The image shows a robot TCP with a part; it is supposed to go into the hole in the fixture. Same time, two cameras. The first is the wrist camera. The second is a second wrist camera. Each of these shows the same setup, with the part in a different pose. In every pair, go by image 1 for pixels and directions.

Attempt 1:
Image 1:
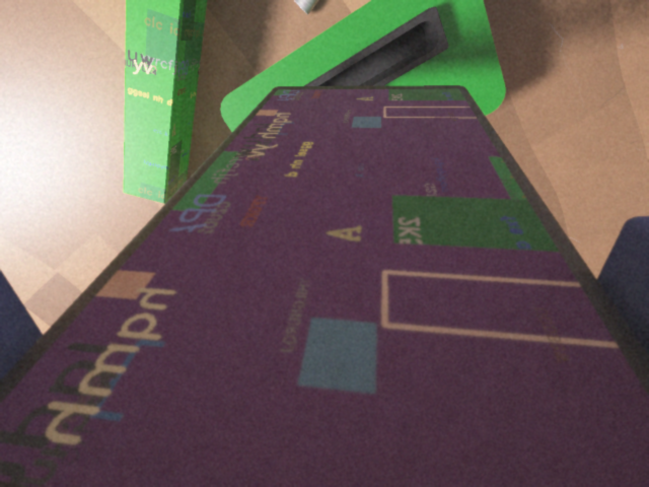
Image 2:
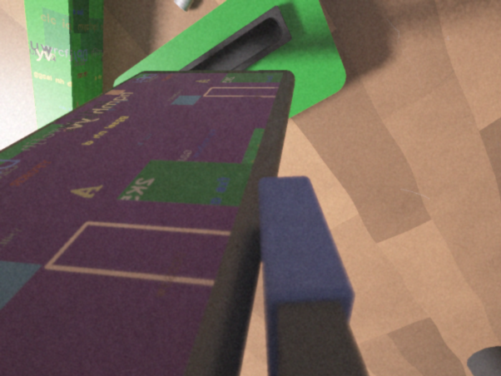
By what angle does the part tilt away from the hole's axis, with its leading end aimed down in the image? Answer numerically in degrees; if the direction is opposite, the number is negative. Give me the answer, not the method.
-8
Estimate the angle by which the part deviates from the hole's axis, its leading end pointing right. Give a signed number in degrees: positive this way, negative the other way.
+8
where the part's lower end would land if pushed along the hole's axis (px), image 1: (359, 89)
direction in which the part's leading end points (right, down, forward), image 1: [0.14, -0.62, 0.77]

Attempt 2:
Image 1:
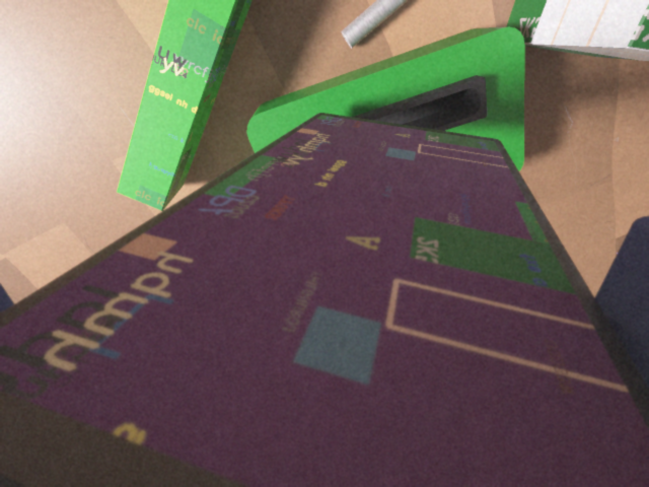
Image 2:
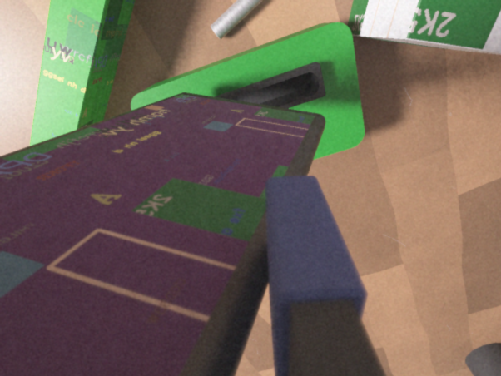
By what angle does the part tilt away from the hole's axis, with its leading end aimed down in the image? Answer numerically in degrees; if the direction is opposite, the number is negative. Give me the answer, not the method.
0
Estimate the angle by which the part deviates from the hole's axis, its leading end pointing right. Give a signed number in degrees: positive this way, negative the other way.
+19
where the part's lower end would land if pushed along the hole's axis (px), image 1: (392, 127)
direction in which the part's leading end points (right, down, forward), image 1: [0.28, -0.50, 0.82]

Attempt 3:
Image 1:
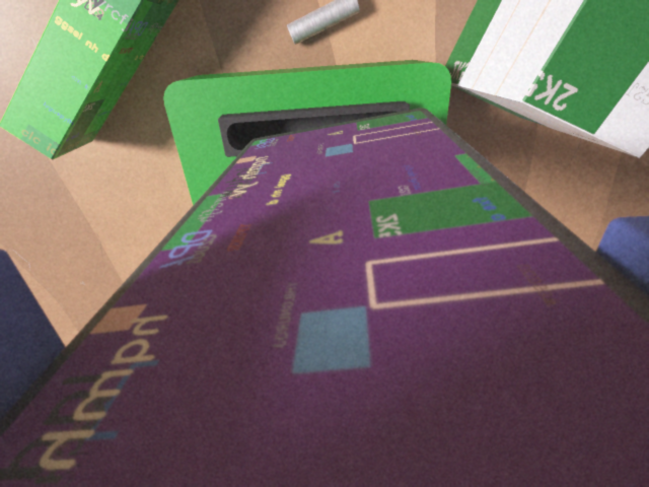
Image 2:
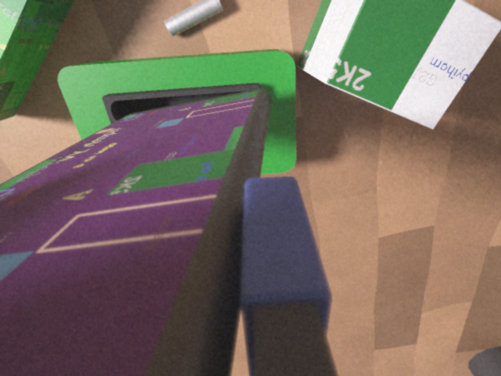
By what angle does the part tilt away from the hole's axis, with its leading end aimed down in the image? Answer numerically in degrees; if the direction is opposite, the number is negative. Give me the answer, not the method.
-1
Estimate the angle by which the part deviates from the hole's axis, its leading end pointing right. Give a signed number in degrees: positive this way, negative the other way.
+6
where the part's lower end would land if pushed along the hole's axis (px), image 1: (335, 129)
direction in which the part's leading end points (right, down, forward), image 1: [0.05, -0.52, 0.86]

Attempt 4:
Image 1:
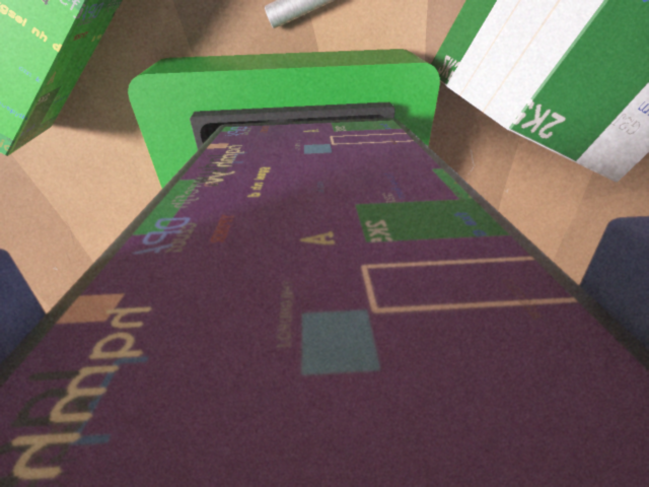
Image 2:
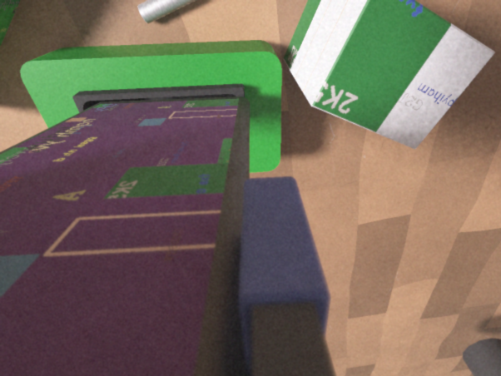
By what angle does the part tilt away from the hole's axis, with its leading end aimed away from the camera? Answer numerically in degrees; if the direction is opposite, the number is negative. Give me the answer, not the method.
+7
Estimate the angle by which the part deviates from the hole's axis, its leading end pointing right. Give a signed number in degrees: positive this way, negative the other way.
+2
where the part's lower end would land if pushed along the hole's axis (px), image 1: (309, 131)
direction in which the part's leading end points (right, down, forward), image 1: [-0.05, -0.52, 0.85]

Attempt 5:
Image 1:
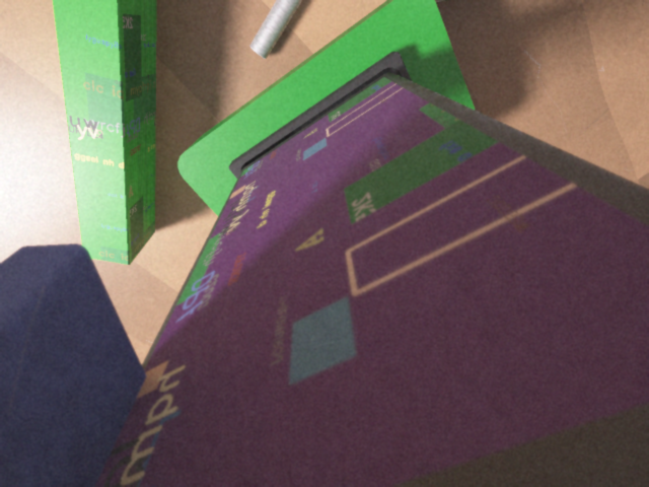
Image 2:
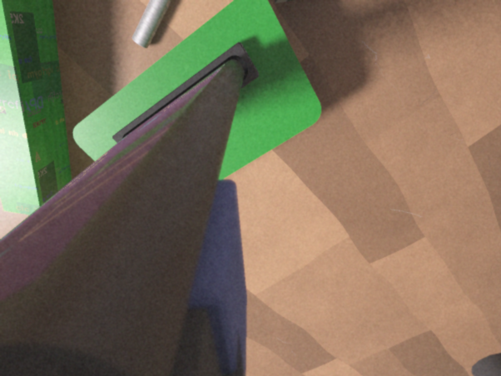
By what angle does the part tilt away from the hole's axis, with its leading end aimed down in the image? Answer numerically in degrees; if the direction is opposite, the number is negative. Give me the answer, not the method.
0
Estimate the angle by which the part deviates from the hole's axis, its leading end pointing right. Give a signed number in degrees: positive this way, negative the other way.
0
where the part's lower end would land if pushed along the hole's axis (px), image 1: (316, 133)
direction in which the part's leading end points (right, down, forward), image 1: [-0.03, -0.52, 0.85]
